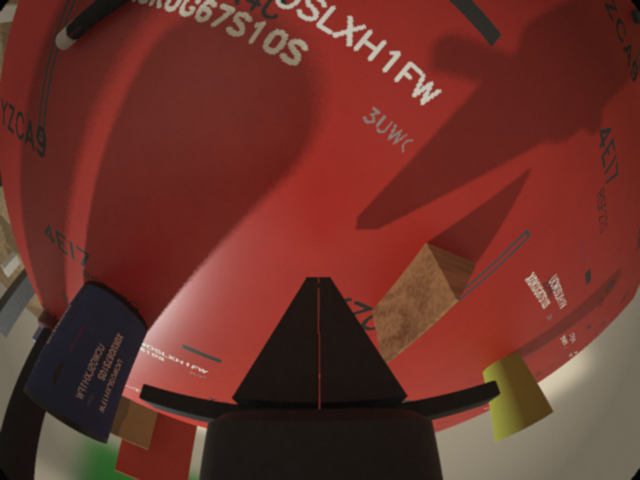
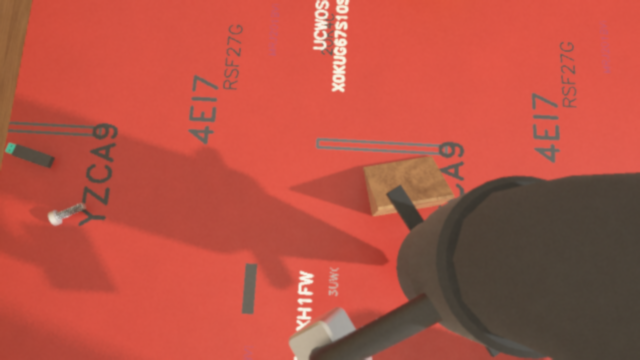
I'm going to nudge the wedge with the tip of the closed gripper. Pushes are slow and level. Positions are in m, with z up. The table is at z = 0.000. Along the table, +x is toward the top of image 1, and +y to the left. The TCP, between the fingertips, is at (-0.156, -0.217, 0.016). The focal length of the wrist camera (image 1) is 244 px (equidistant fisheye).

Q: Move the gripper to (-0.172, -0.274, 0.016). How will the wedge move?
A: It slides, and turns clockwise by about 25° (seen from above).

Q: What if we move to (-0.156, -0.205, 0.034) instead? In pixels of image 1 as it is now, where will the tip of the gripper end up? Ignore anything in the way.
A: (289, 314)
